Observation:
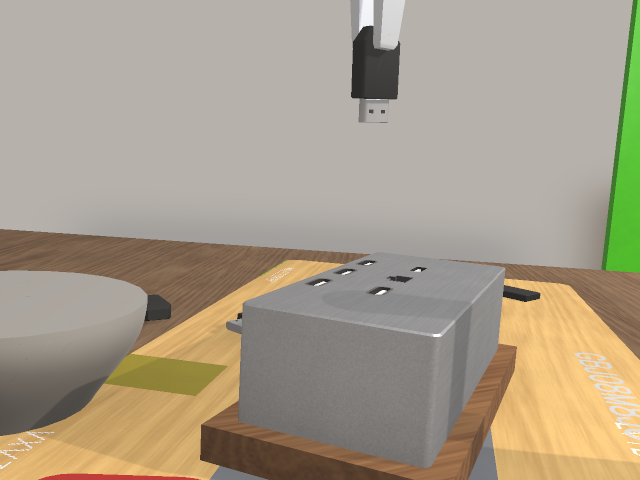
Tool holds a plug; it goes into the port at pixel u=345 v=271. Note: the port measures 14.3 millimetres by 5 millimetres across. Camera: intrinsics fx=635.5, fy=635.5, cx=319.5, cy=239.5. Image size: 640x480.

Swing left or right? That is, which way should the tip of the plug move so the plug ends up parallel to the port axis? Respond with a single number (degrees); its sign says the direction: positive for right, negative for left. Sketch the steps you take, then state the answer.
Tip at x=373, y=122
20 mm back along its center line: x=375, y=73
If it were straight, that would be at x=376, y=74
The difference has a component of 1.2 px left
At about 2.39 px/mm, that's 1.2 / 2.39 = 0.5 mm
Its tail end leans asin(0.5 / 20) = 1° that way, so its tip points right
Final answer: -1
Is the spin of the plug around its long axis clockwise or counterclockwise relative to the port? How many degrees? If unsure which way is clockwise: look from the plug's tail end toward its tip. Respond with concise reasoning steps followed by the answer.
Across its tip, its midline runs from x=359, y=122 to x=386, y=122
Matched to the port, that would run from x=367, y=122 to x=378, y=122
So it's rolled about 34° clockwise
Final answer: Clockwise, 34°
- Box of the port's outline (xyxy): [334, 268, 355, 274]
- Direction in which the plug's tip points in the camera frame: [-0.03, 0.98, 0.21]
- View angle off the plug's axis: 88°
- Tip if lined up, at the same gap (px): x=354, y=119
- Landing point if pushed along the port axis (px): x=363, y=267
